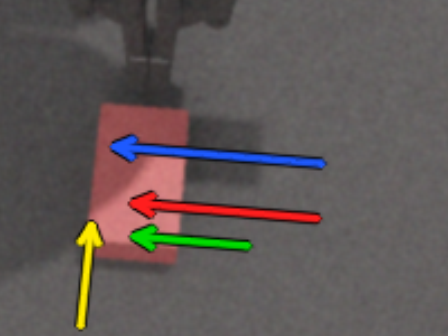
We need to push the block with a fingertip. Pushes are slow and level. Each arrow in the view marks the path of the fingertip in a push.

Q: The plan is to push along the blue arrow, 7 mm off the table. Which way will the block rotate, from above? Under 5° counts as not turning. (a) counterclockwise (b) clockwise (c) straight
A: a
